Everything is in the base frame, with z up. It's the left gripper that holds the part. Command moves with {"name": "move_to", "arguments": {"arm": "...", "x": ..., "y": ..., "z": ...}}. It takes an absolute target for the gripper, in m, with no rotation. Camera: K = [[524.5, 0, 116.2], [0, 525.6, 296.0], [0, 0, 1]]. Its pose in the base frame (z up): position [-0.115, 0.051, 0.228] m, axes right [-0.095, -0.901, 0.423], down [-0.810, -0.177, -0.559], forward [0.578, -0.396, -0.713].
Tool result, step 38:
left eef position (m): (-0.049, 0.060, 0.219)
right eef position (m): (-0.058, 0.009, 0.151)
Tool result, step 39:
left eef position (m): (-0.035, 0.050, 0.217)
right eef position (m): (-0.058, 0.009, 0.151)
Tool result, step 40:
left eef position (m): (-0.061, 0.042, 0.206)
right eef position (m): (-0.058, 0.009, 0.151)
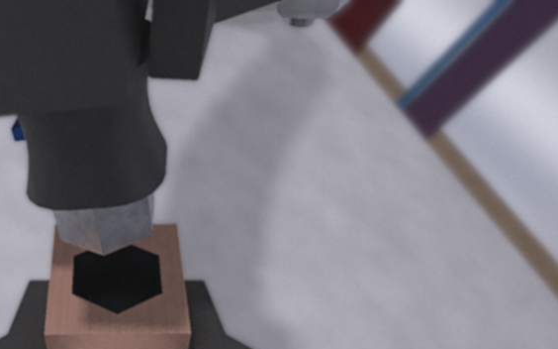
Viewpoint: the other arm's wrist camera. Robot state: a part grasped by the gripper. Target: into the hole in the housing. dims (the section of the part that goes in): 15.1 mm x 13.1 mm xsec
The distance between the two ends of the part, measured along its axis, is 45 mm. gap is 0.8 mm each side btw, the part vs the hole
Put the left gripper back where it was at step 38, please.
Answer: {"name": "move_to", "arguments": {"arm": "left", "x": -0.049, "y": 0.060, "z": 0.219}}
